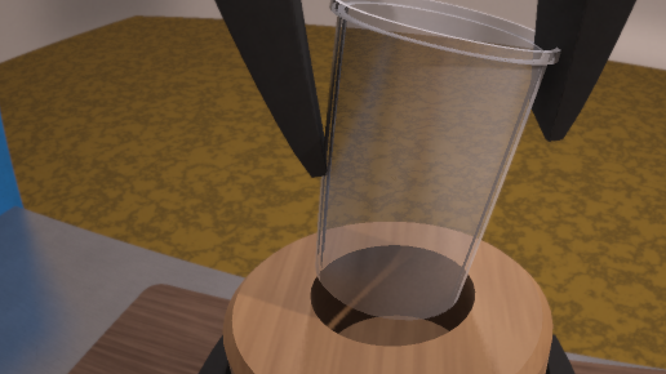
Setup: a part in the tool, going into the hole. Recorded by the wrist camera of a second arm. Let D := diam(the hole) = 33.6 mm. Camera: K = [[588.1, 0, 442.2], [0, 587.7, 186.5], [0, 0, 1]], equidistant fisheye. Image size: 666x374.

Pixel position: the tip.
[388, 273]

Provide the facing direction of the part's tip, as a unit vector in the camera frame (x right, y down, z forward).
[-0.23, 0.89, 0.40]

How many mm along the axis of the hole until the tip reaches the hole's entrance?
3.2 mm

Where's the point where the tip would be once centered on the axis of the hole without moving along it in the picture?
[392, 277]

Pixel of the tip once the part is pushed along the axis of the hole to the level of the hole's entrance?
[389, 285]

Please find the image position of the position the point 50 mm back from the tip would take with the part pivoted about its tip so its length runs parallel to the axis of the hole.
[385, 24]

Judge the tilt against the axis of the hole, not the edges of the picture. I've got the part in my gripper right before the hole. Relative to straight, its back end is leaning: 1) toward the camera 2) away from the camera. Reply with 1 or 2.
2

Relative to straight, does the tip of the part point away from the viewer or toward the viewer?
toward

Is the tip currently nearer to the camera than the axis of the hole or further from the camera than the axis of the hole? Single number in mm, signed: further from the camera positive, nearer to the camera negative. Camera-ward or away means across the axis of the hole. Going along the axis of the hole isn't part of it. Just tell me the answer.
1.5

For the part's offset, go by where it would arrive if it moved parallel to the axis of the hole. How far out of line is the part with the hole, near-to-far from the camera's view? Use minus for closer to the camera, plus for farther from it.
+1.5 mm

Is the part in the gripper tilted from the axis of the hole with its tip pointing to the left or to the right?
left
